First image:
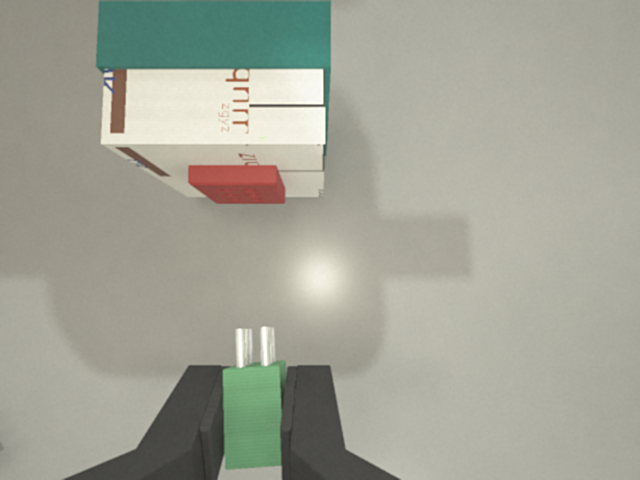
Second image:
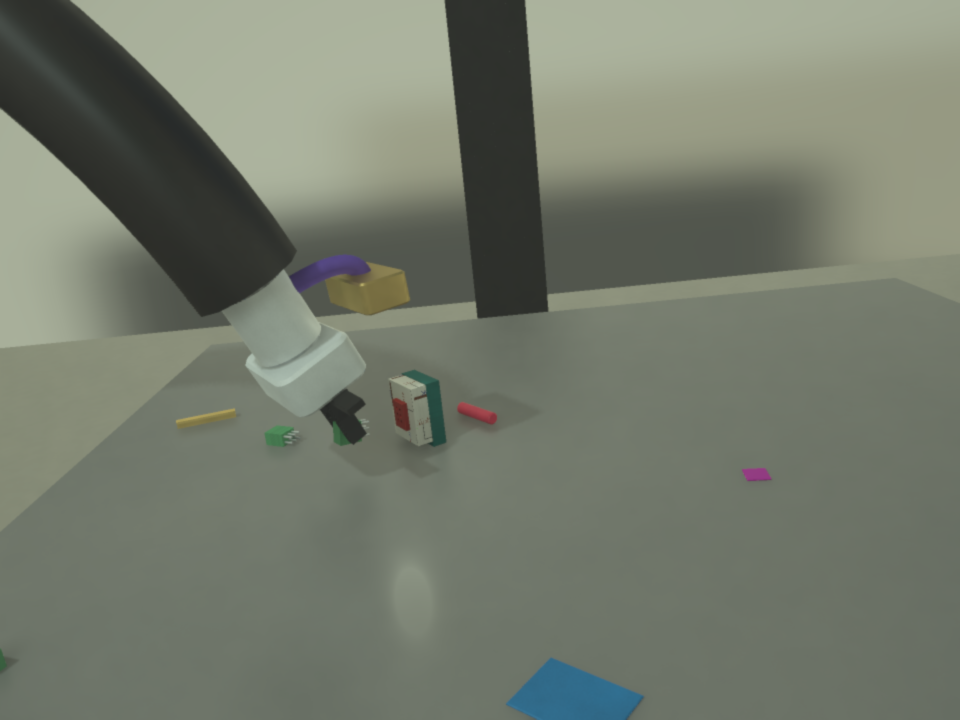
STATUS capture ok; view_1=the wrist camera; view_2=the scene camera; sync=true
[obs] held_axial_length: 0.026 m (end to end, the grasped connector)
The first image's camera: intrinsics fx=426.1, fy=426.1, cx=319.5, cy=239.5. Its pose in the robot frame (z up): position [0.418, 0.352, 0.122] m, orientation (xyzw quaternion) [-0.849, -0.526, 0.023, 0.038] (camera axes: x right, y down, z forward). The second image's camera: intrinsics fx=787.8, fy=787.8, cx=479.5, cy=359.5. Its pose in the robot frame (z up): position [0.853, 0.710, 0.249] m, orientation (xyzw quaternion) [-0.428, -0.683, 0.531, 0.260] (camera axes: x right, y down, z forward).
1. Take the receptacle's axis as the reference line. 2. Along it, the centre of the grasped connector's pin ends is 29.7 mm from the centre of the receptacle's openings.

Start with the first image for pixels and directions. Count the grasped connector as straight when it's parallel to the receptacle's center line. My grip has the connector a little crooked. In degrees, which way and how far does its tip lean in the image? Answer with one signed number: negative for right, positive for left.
3°
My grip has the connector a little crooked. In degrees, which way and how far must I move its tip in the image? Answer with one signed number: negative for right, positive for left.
-3°
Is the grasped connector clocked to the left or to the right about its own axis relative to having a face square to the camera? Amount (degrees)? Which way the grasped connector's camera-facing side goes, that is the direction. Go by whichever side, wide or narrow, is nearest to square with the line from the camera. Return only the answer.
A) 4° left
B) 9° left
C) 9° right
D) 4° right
B
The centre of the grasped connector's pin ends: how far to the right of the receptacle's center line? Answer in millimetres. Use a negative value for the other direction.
3
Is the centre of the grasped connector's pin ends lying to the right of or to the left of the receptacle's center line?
Right
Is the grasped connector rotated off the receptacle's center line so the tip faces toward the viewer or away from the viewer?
Away
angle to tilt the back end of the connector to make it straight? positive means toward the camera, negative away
-8°
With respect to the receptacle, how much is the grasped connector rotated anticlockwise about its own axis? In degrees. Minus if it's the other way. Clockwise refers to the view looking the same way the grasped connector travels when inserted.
0
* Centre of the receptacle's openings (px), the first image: [242, 195]
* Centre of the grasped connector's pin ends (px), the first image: [255, 328]
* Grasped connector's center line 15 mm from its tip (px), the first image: [258, 399]
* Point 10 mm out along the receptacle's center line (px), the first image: [241, 239]
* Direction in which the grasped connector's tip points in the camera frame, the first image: [-0.07, -0.98, 0.21]
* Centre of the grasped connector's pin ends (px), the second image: [367, 427]
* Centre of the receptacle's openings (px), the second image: [399, 415]
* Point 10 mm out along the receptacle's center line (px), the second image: [387, 418]
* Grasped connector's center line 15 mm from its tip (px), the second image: [349, 431]
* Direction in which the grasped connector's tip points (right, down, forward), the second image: [0.79, -0.14, 0.59]
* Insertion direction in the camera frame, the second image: [0.83, -0.25, 0.50]
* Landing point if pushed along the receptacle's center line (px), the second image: [401, 416]
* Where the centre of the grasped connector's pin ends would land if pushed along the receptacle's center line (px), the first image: [257, 195]
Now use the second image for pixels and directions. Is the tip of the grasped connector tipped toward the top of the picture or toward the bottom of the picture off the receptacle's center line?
Down
